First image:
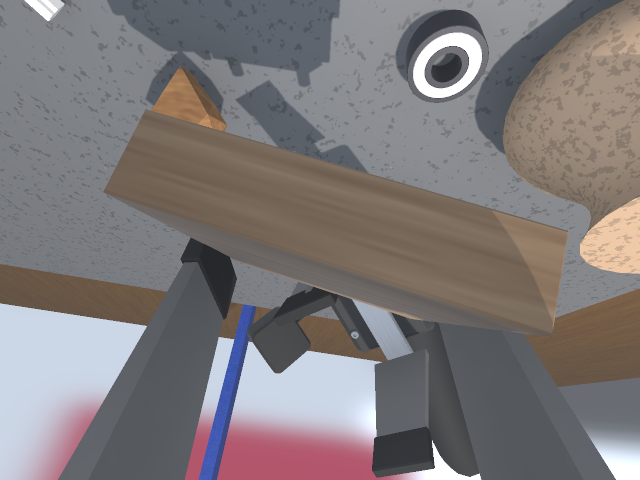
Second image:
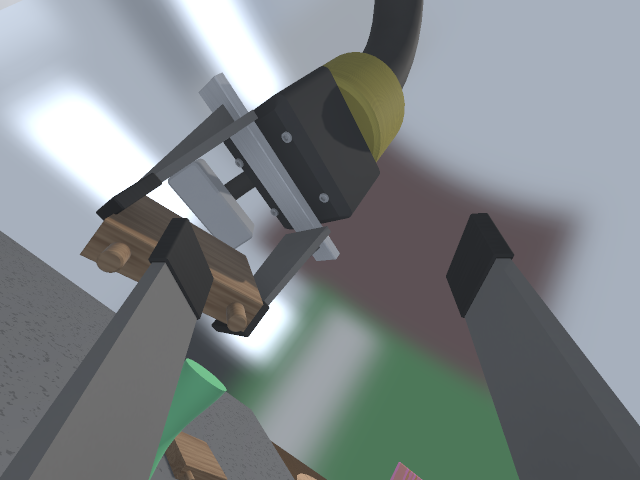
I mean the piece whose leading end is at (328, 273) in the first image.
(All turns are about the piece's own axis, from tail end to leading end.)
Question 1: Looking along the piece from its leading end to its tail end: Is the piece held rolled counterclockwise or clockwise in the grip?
Counterclockwise
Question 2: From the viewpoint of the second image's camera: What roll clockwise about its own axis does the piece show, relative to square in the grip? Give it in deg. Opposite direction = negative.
-19
